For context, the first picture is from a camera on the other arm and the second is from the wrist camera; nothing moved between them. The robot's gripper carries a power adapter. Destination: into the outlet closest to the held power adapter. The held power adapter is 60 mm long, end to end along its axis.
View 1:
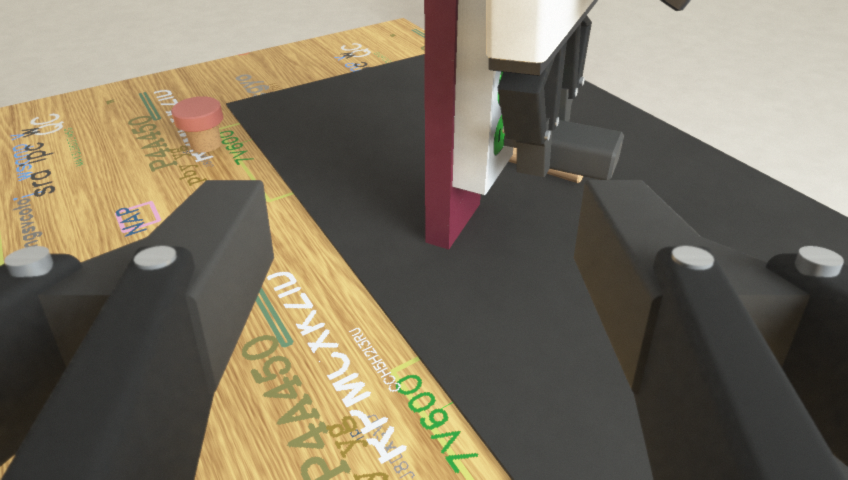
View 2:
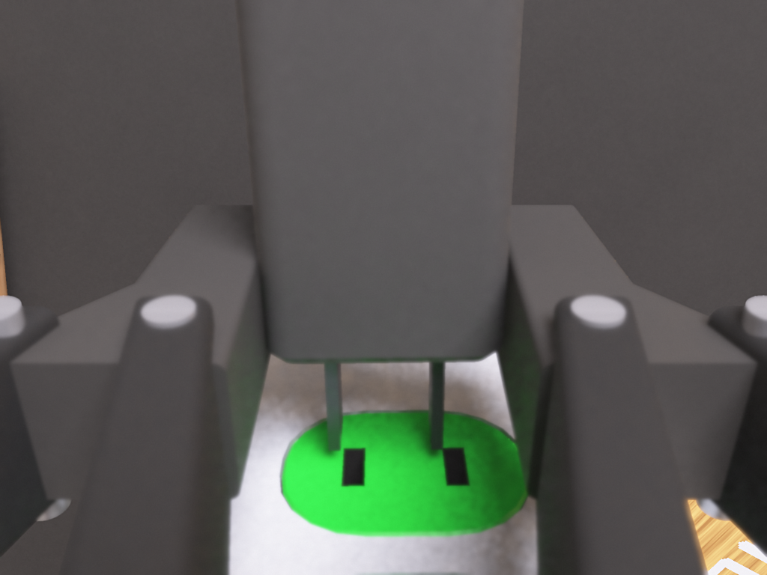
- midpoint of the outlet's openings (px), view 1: x=503, y=130
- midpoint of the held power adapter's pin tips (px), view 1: x=507, y=134
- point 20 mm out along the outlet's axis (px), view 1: x=538, y=137
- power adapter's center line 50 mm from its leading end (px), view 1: x=597, y=152
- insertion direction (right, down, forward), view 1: [-0.90, -0.27, 0.34]
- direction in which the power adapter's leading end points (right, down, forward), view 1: [-0.91, -0.26, 0.34]
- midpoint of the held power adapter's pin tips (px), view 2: x=385, y=437
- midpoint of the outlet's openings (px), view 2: x=404, y=466
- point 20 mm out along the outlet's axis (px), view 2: x=406, y=324
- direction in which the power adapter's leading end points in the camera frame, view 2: [0.01, 0.90, 0.44]
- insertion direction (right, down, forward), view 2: [0.00, 0.90, 0.43]
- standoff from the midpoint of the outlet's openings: 1.9 mm
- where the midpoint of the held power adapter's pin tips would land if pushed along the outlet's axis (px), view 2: x=385, y=449
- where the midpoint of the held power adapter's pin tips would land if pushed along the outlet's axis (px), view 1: x=504, y=133
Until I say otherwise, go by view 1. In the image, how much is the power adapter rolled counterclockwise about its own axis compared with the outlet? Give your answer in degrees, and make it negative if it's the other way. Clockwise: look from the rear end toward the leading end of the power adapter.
0
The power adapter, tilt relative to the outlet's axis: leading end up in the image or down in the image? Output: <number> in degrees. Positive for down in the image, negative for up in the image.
1
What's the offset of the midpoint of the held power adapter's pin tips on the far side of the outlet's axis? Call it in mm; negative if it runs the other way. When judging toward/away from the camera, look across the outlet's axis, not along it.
3.8
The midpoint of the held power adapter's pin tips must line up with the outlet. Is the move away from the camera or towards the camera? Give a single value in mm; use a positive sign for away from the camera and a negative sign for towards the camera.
-3.8
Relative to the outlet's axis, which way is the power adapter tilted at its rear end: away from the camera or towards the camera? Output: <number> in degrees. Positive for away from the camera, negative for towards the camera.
0
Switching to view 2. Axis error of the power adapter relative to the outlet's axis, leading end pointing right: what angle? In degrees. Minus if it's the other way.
1
